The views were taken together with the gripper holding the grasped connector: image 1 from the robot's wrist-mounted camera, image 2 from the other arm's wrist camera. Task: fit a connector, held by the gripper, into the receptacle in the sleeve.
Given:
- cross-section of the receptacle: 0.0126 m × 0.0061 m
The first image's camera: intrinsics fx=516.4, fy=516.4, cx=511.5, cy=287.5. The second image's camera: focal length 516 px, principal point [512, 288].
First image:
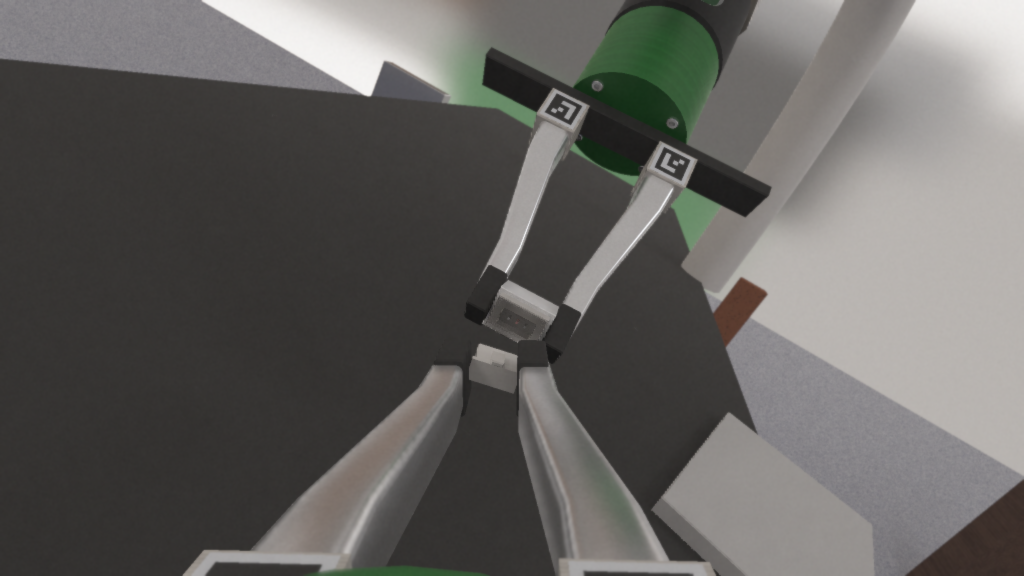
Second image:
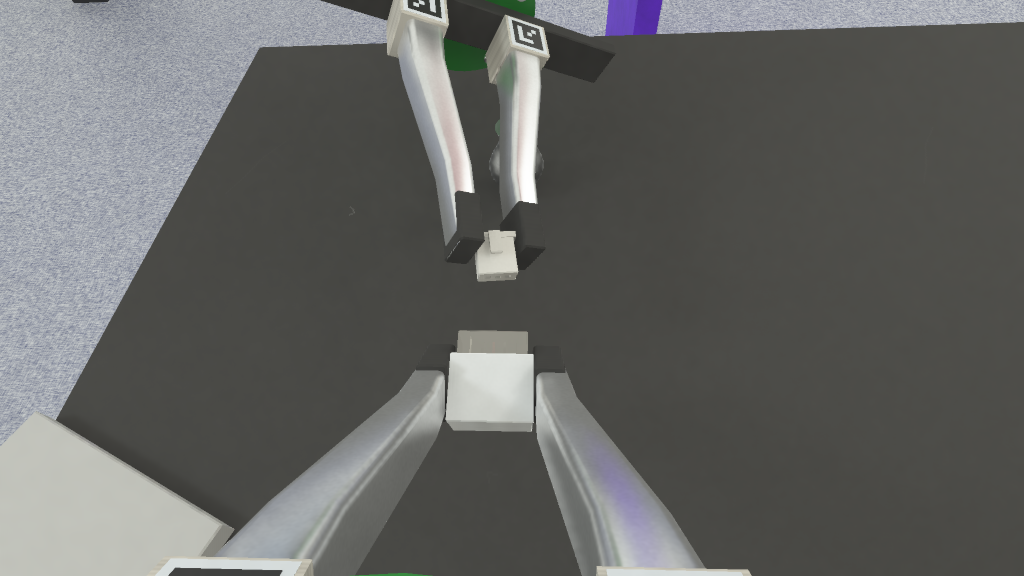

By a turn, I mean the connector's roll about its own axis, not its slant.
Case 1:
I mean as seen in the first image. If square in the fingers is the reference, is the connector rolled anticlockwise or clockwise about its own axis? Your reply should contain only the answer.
Clockwise
